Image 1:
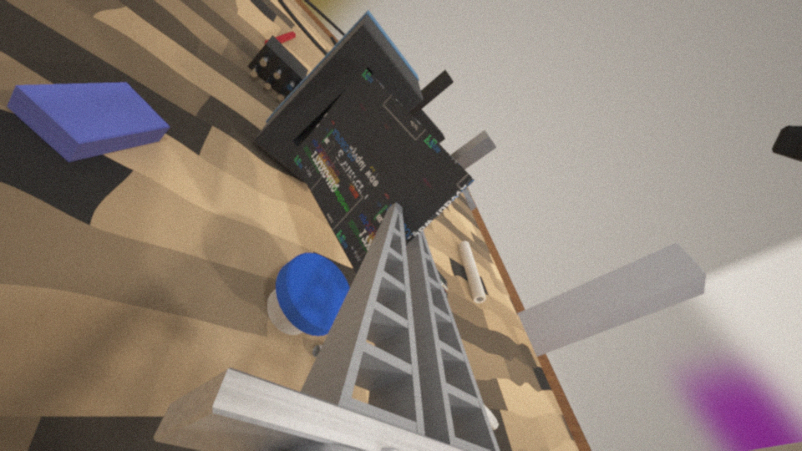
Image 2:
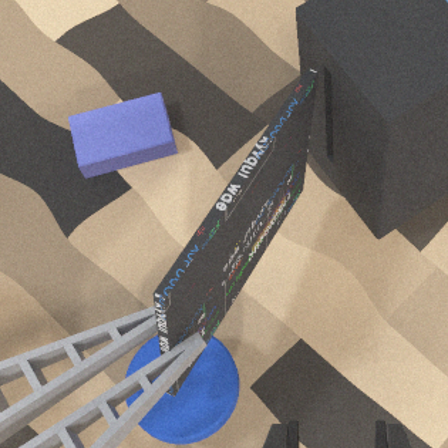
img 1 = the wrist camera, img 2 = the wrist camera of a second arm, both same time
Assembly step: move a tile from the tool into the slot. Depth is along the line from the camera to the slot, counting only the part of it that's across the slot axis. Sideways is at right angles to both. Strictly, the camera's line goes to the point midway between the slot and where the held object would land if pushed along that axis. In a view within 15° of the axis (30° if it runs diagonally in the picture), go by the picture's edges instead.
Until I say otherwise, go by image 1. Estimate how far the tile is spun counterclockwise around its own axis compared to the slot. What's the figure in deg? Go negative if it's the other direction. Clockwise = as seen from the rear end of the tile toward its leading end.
+2

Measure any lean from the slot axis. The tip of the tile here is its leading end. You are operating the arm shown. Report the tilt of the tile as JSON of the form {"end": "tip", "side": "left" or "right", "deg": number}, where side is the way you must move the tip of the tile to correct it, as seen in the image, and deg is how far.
{"end": "tip", "side": "right", "deg": 32}

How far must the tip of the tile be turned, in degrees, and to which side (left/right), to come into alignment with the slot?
32 degrees, right
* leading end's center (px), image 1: (328, 115)
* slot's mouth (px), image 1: (330, 109)
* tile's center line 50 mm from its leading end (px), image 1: (367, 169)
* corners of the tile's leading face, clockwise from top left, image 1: (363, 66), (367, 70), (296, 159), (291, 157)
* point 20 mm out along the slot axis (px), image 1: (325, 122)
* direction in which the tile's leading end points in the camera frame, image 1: [-0.50, -0.71, 0.50]
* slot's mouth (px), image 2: (328, 119)
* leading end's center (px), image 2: (305, 133)
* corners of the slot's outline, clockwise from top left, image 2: (323, 64), (331, 74), (333, 165), (326, 156)
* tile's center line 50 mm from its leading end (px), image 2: (237, 238)
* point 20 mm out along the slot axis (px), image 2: (282, 148)
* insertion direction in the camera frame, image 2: [0.82, -0.53, 0.24]
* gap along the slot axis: 10.0 mm
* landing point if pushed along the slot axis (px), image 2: (328, 119)
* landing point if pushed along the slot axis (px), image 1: (330, 109)

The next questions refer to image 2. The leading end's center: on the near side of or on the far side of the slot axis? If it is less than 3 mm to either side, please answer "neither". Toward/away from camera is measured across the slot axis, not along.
neither
